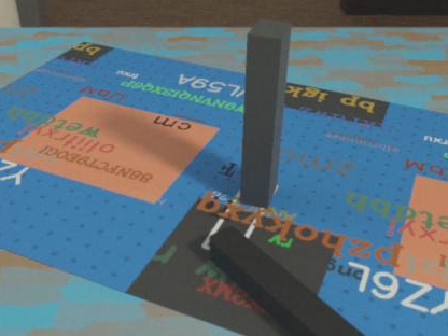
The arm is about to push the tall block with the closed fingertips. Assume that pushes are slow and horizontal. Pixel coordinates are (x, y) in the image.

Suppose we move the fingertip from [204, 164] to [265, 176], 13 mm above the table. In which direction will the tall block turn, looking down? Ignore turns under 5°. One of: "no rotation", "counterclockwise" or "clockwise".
clockwise
